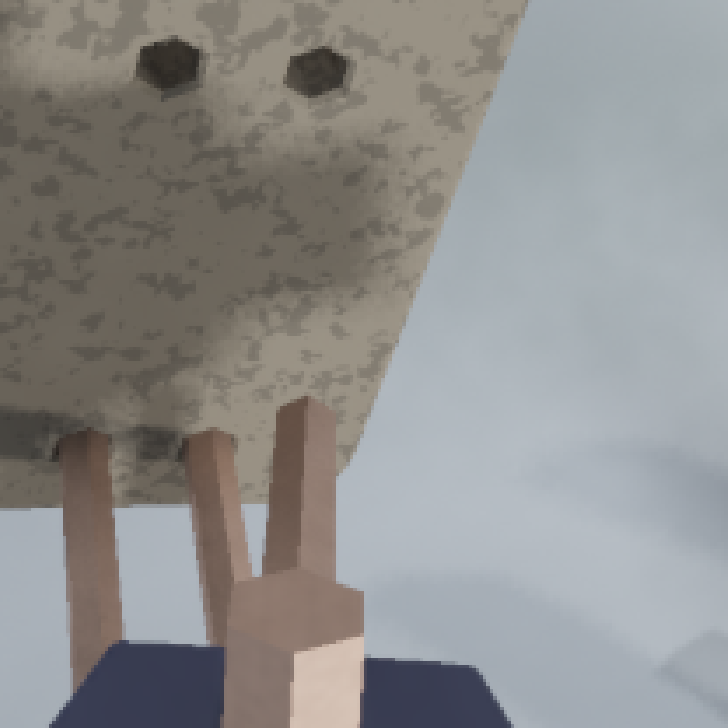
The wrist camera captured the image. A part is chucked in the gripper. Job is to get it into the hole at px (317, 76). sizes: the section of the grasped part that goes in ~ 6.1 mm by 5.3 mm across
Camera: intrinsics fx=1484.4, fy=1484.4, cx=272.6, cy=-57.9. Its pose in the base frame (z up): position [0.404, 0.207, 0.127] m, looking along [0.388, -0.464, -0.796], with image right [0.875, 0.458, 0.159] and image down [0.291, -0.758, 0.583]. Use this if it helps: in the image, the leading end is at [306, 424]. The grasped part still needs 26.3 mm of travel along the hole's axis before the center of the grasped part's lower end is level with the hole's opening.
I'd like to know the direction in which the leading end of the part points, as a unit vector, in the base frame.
[0.39, -0.36, -0.85]

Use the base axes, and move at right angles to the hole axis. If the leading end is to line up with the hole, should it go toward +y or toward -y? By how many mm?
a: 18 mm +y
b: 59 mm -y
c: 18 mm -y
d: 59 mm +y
a

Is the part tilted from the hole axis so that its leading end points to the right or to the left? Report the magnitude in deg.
right, 5.2°

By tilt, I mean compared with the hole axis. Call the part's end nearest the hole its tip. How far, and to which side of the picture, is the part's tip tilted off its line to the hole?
5.2° to the right

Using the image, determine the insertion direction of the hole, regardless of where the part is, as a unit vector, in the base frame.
[0.00, 0.00, -1.00]

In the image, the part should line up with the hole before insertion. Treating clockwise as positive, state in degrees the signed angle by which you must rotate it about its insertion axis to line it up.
+7.7°

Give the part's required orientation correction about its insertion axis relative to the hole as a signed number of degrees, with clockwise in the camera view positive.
7.7°

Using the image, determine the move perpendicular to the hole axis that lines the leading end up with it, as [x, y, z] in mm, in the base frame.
[-3.3, 18.4, 0.0]

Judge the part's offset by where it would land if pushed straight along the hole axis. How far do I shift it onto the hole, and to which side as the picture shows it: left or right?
9 mm to the right

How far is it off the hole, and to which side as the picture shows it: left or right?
9 mm to the left

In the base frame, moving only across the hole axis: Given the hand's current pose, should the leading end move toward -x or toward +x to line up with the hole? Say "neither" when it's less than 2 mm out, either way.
-x

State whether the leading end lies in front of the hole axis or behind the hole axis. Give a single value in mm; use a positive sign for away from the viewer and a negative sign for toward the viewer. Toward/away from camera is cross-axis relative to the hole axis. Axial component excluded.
17

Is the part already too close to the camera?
No

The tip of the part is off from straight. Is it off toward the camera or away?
away

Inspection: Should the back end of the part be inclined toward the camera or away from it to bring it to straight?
The back end should be inclined 31.5° away from the camera.
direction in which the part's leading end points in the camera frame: [0.04, -0.11, 0.99]
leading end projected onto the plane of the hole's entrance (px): [261, 211]
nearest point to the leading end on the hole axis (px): [375, 283]
